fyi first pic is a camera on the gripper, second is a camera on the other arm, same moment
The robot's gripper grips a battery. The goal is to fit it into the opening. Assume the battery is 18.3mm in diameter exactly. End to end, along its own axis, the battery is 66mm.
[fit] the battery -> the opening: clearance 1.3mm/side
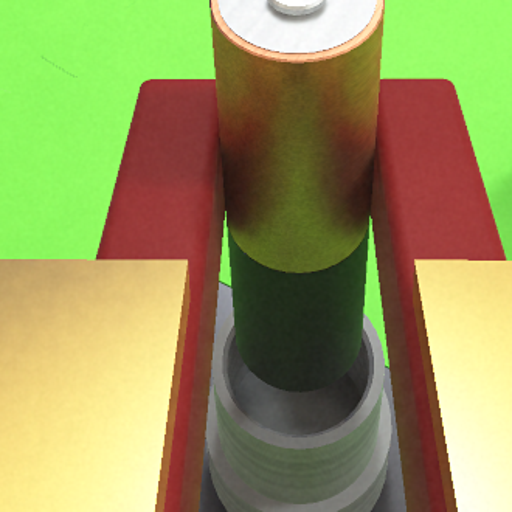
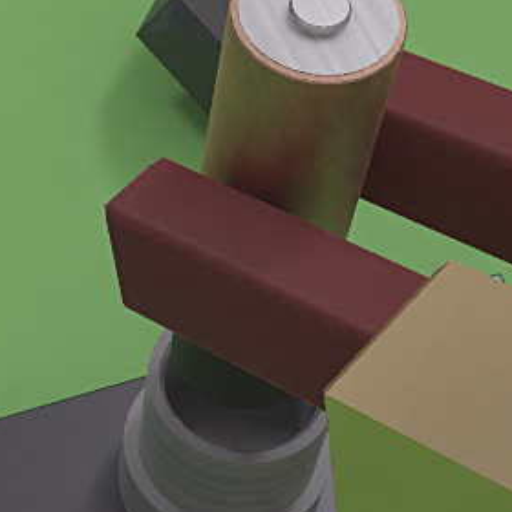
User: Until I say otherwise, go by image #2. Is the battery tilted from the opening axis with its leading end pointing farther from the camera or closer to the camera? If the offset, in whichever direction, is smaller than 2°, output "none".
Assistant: none
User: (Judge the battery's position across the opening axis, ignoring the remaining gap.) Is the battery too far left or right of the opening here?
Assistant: left
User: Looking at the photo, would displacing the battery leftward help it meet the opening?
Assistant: No
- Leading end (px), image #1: (298, 330)
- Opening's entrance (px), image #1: (298, 360)
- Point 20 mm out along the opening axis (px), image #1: (298, 282)
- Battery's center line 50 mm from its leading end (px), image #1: (297, 94)
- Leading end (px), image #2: (240, 350)
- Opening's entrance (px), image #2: (242, 379)
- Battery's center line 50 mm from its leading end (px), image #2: (296, 107)
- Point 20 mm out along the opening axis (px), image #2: (261, 295)
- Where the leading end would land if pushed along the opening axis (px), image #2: (235, 373)
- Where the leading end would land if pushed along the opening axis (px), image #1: (298, 351)
